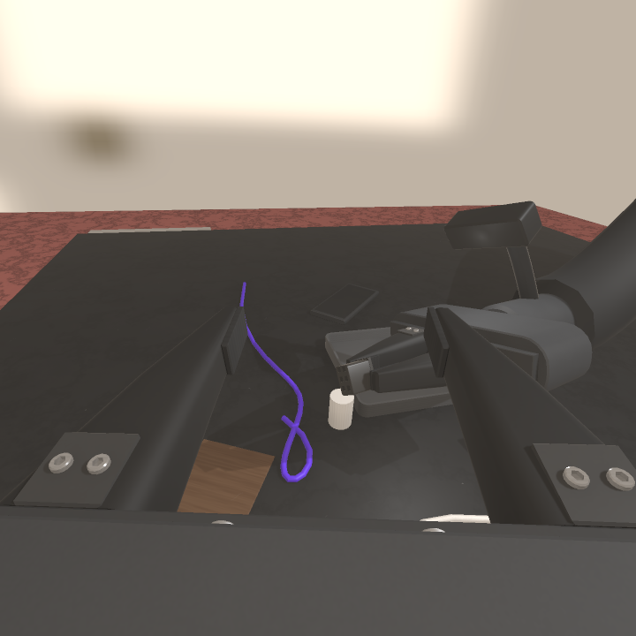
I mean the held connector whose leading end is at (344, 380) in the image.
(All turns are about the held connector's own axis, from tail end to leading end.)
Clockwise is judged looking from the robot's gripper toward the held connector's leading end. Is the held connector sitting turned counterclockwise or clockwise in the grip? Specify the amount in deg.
clockwise, 20 degrees
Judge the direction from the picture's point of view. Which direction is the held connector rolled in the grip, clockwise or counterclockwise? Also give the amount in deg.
counterclockwise, 20 degrees
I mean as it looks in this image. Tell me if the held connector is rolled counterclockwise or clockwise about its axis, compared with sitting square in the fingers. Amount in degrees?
counterclockwise, 20 degrees
